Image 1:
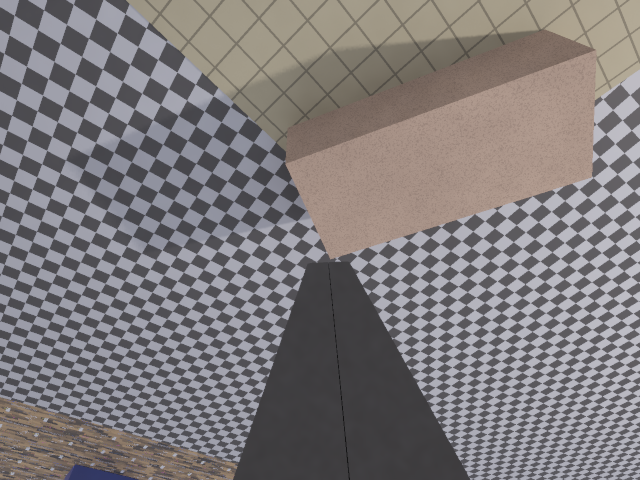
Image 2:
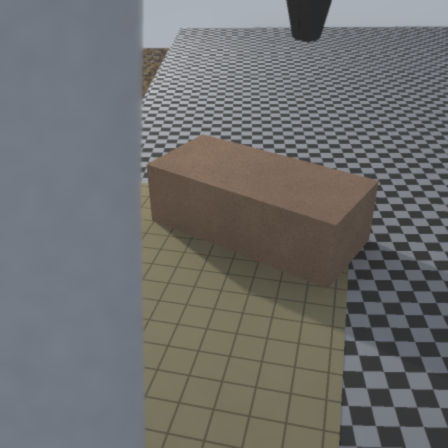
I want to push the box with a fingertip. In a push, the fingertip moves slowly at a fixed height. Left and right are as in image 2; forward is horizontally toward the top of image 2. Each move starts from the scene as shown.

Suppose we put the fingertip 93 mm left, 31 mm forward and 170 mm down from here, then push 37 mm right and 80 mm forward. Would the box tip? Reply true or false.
false

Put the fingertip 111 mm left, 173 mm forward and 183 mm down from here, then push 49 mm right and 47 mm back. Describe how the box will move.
It slides along with almost no turn.

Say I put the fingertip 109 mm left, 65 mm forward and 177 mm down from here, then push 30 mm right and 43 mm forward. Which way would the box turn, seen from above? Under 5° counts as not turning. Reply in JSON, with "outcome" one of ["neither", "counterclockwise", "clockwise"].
{"outcome": "clockwise"}

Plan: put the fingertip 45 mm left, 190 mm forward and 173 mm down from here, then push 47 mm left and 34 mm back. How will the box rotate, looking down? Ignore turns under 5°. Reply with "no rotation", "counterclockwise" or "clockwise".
counterclockwise

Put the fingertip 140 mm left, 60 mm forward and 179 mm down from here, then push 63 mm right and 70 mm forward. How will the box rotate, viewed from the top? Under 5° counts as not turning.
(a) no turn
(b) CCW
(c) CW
c

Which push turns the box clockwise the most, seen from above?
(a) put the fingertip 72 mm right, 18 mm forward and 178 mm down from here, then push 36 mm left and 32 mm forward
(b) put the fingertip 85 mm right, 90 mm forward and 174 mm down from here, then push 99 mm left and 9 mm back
(b)
